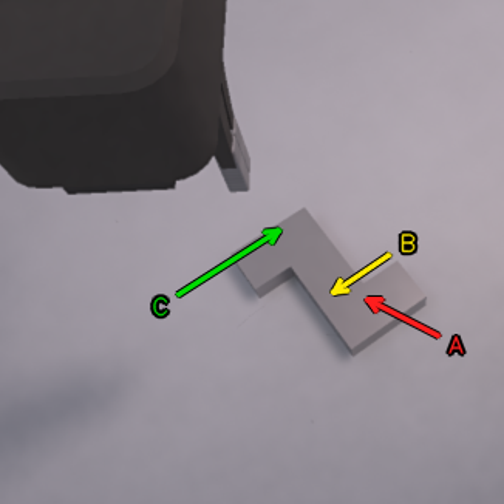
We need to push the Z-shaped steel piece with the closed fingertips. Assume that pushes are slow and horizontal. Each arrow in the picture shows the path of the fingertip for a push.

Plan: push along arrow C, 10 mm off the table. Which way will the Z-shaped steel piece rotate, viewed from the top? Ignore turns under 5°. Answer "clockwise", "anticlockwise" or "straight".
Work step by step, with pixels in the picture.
The push goes from (178, 294) to (278, 230).
In the picture, it goes mostly right.
The center of mass is at (328, 279).
The push's line passes above the center of mass.
Pushing right, above the center of mass, turns it clockwise.
Answer: clockwise
